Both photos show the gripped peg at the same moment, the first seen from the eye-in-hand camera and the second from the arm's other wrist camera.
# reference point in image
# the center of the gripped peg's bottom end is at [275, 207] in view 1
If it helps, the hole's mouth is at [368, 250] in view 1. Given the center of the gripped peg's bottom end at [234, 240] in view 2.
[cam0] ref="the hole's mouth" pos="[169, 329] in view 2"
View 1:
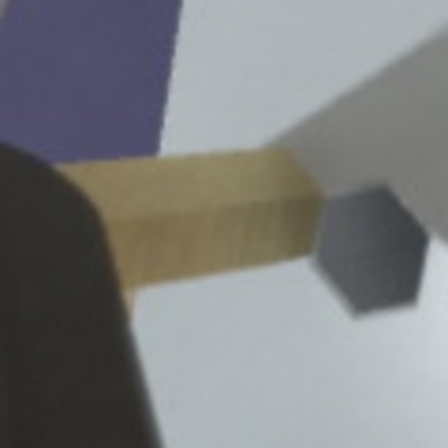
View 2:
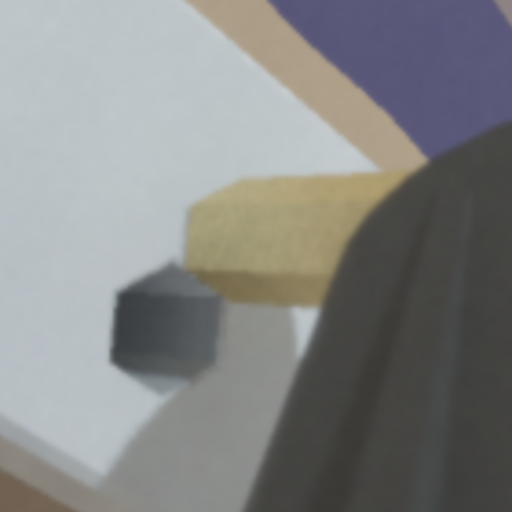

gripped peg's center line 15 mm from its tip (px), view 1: [179, 219]
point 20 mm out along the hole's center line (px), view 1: [238, 278]
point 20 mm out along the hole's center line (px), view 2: [275, 338]
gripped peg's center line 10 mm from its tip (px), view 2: [287, 240]
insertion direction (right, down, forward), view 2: [-0.71, 0.07, 0.71]
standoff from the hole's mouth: 0.03 cm
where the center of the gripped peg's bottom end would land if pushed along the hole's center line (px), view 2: [232, 240]
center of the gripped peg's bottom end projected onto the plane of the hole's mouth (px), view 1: [276, 206]
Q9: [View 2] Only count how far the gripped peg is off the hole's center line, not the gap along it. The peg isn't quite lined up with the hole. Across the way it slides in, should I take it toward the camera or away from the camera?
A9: toward
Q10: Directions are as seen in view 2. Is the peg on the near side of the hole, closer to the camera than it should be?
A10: No
